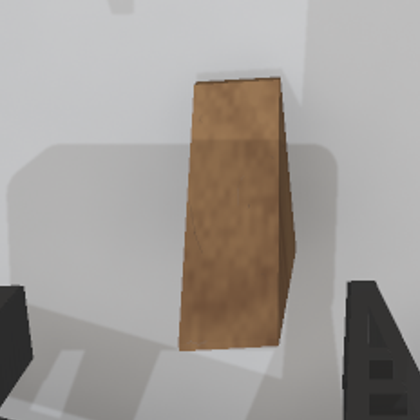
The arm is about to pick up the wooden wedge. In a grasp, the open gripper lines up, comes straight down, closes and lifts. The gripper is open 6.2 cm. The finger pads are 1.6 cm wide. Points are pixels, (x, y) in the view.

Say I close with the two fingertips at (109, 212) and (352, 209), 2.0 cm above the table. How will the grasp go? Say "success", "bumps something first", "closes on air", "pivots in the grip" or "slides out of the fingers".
success
